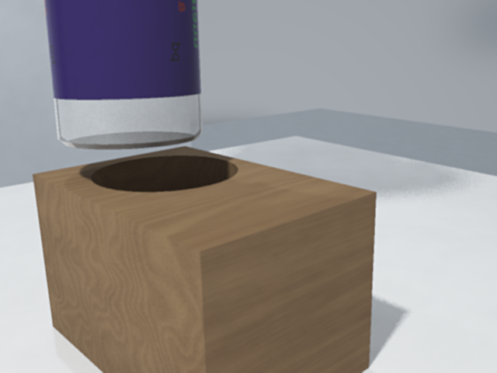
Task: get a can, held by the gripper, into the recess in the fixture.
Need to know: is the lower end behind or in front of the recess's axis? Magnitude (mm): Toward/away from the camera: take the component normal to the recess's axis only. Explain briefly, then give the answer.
Lower end at (132, 139), recess at (165, 171)
Gap along the axis ≈ 12.8 mm
Pushed straight in, it lands at (135, 173)
Its miss has a component of 0.1 px toward the viewer
Scale that way ≈ 0.65 px/mm
Offset = 0.1 / 0.65 = 0.2 mm
Answer: in front, 0.2 mm

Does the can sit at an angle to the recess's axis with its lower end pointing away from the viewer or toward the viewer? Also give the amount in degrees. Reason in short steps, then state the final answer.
If it were straight, the can would be seen about 79° from end-on
It's seen about 83° from end-on
Its rear end leans 83 - 79 = 4° away from the viewer, so its lower end points toward the viewer
Answer: toward, 4°
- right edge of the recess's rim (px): (237, 166)
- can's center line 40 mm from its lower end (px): (124, 24)
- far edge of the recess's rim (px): (162, 156)
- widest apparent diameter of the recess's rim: 147 px
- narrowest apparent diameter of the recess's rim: 36 px
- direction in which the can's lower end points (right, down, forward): [0.02, 0.98, 0.22]
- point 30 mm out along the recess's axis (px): (160, 90)
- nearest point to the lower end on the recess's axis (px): (163, 137)
